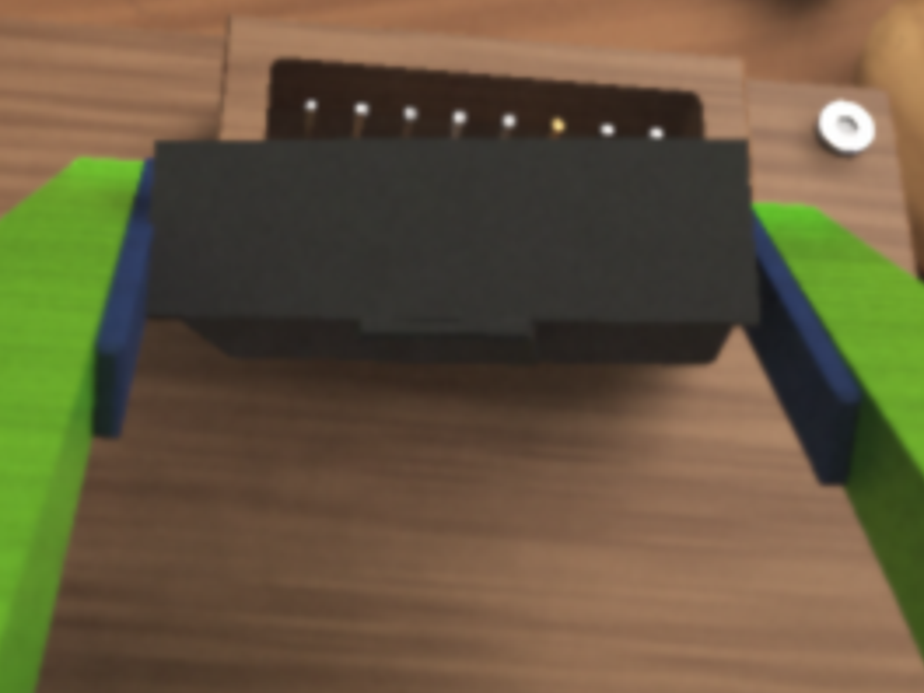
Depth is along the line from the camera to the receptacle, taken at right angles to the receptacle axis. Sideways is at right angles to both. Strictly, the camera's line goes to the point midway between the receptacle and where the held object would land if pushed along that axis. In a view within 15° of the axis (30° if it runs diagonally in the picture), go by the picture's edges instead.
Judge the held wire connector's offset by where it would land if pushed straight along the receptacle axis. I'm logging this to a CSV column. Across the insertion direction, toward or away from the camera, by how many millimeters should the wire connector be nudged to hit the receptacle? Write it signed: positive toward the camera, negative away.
-16.5
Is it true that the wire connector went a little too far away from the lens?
No
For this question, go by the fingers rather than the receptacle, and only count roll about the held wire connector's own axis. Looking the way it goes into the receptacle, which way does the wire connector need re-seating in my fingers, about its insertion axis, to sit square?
Clockwise
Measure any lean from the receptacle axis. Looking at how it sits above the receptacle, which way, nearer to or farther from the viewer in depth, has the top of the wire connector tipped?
Toward the viewer
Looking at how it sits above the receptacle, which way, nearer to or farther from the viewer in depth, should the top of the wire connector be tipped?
Away from the viewer
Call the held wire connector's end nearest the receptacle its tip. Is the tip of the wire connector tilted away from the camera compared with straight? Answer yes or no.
yes
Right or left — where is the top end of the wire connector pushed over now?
It is pushed over to the left.
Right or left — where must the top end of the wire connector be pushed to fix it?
It must be pushed to the right.
